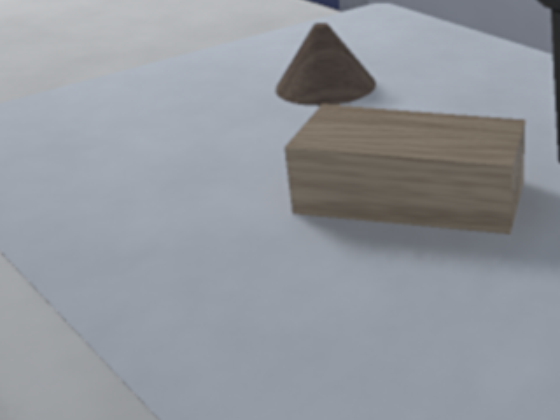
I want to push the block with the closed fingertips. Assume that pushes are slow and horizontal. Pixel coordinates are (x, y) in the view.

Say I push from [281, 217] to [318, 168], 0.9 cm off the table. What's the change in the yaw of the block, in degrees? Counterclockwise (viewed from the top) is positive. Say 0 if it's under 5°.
-33
